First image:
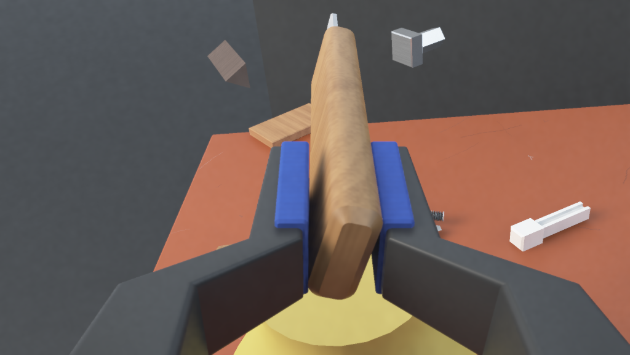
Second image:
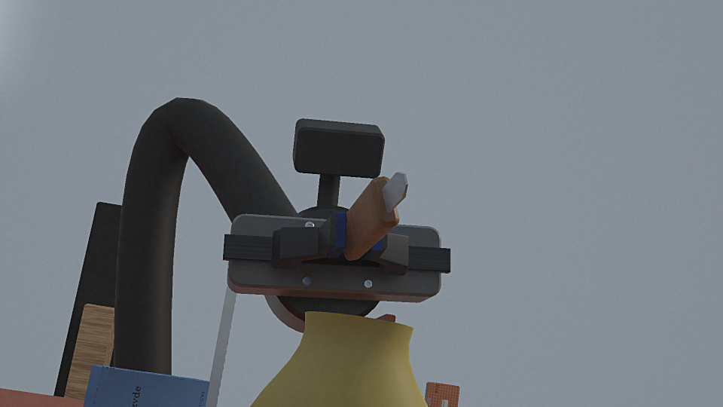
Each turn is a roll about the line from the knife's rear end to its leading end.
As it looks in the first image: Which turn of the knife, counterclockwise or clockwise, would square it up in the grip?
counterclockwise
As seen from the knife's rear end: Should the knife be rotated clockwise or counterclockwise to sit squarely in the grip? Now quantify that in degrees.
counterclockwise, 14.1 degrees
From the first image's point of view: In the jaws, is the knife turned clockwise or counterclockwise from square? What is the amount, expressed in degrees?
clockwise, 14.1 degrees
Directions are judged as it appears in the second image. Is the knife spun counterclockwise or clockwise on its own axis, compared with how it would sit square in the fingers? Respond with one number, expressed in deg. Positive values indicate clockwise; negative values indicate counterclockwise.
-14.1
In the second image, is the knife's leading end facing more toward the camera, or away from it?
toward
